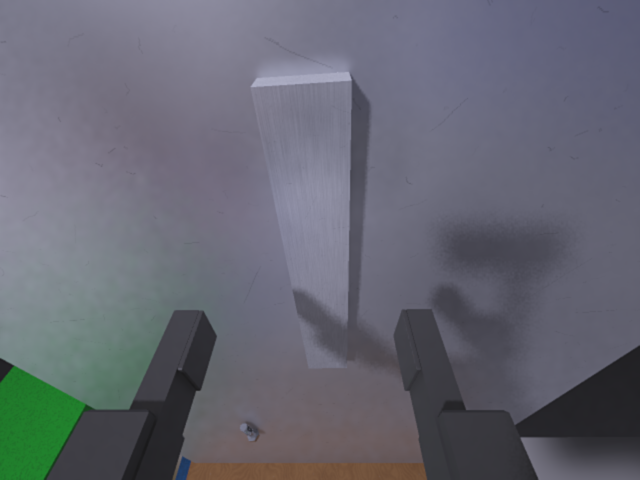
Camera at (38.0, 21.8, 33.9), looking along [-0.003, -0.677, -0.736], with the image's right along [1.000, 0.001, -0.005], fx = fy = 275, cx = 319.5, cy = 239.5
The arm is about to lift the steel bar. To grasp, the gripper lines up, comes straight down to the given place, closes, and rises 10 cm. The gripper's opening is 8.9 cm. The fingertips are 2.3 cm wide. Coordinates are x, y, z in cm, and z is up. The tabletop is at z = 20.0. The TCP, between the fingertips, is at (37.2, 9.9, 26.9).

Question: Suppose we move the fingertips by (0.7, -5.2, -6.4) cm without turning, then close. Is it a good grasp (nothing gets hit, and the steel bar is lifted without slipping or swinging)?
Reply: Yes.

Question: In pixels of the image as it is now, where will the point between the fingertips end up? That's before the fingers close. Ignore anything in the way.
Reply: (318, 284)

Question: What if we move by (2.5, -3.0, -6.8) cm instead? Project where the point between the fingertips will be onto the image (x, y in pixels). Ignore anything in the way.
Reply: (343, 262)

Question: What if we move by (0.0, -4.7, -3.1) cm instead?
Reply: (308, 318)

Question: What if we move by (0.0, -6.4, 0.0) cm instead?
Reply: (307, 376)

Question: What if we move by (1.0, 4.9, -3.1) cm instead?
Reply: (325, 199)

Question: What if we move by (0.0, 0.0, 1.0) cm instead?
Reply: (302, 343)

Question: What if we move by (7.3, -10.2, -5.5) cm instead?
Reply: (394, 329)

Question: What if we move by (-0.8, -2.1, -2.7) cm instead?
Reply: (293, 302)
